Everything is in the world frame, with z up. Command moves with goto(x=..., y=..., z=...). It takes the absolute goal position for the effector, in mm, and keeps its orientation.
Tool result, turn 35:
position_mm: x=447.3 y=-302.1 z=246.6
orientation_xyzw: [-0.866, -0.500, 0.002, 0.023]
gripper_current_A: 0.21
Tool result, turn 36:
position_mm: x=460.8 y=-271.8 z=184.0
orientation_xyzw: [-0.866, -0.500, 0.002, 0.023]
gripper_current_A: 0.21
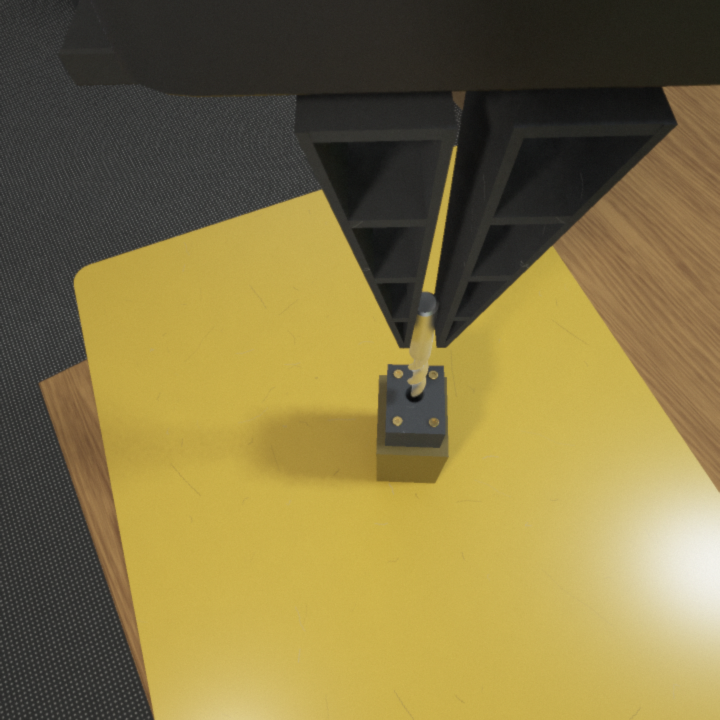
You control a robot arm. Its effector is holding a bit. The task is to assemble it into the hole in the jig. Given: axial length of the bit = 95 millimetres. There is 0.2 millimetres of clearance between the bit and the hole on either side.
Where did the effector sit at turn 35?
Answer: x=447.3 y=-302.1 z=246.6
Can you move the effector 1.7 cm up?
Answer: goto(x=460.8, y=-271.8, z=201.0)
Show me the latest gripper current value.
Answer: 0.21 A
